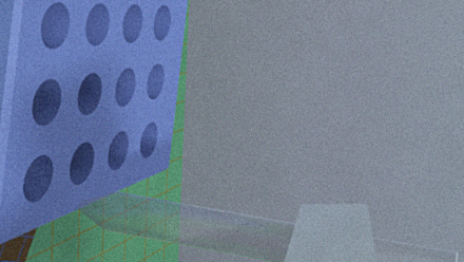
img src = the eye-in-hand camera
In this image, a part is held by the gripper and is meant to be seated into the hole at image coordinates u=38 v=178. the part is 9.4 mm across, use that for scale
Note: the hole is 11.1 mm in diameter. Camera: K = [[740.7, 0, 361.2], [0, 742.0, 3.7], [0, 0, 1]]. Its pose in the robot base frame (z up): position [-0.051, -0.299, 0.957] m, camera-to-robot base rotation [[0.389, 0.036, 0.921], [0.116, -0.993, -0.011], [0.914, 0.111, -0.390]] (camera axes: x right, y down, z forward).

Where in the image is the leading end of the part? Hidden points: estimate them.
(80, 205)
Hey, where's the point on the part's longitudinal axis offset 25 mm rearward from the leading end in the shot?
(173, 222)
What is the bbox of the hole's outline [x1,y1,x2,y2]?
[23, 154, 53, 202]
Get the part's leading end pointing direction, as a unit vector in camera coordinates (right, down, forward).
[-0.97, -0.11, 0.20]
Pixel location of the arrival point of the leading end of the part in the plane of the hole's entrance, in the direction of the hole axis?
(62, 201)
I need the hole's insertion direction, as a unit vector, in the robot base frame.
[-0.20, 0.00, -0.98]
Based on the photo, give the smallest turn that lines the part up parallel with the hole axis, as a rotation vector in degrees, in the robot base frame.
[0, 0, 0]
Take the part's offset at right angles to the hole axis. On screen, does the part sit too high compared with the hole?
No
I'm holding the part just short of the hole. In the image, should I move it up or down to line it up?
up
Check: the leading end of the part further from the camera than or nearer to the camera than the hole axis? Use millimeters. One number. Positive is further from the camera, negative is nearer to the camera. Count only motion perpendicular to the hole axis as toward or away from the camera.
13
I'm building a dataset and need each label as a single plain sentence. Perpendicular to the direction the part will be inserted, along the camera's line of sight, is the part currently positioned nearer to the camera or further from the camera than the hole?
It is positioned further from the camera.
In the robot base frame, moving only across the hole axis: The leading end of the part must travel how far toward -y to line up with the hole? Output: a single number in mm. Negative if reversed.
-8
